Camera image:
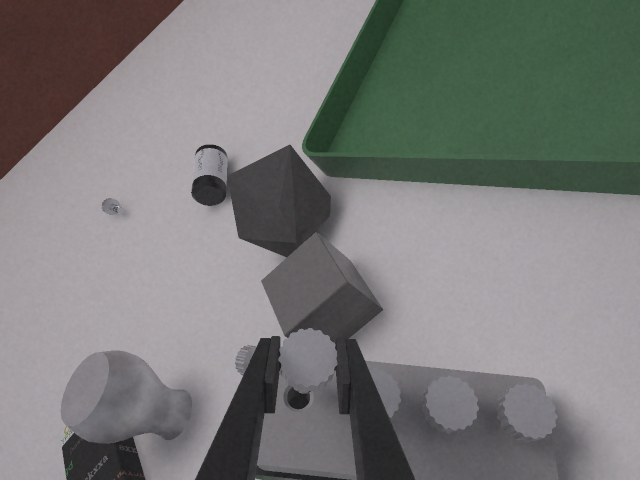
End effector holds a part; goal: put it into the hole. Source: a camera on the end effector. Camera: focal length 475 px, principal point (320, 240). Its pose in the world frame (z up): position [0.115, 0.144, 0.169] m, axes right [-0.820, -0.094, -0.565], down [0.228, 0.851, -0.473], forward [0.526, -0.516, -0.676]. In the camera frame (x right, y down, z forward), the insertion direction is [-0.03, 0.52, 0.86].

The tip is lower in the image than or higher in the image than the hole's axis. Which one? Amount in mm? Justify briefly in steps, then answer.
Tip at (304, 383), hole at (298, 396)
Gap along the axis ≈ 6.1 mm
Pushed straight in, it lands at (304, 389)
Its miss has a component of 7.4 px up in the image
Scale that way ≈ 3.46 px/mm
Offset = 7.4 / 3.46 = 2.1 mm
=> Higher, 2.1 mm

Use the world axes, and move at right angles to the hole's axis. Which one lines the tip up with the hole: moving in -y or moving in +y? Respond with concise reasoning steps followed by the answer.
Move right ≈ -1.7 mm, along [-0.80, -0.09, -0.59]
Move down in the image ≈ 2.1 mm, along [-0.08, 1.00, -0.06]
y: -1.7 × -0.09 + 2.1 × 1.0 = 2.3 mm
=> +y

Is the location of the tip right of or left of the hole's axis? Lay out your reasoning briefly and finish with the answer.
Tip at (304, 383), hole at (298, 396)
Gap along the axis ≈ 6.1 mm
Pushed straight in, it lands at (304, 389)
Its miss has a component of 5.9 px right
Scale that way ≈ 3.39 px/mm
Offset = 5.9 / 3.39 = 1.7 mm
=> Right

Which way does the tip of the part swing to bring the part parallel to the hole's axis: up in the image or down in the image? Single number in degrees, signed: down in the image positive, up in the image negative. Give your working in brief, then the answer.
Tip at (304, 383)
20 mm back along its center line: (307, 363)
If it were straight, that would be at (304, 363)
The difference has a component of 0.2 px up in the image
At about 3.97 px/mm, that's 0.2 / 3.97 = 0.1 mm
Its tail end leans asin(0.1 / 20) = 0° that way
=> 0

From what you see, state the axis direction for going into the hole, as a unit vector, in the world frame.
[0.59, 0.00, -0.81]

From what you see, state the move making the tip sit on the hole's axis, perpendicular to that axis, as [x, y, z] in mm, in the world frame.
[1.2, 2.3, 0.9]
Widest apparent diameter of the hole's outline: 24 px
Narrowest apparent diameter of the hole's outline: 23 px
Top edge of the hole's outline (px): (298, 384)
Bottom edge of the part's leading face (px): (304, 394)
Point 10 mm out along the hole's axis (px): (298, 387)
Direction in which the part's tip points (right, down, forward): [-0.07, 0.52, 0.85]
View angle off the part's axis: 15°
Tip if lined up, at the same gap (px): (298, 391)
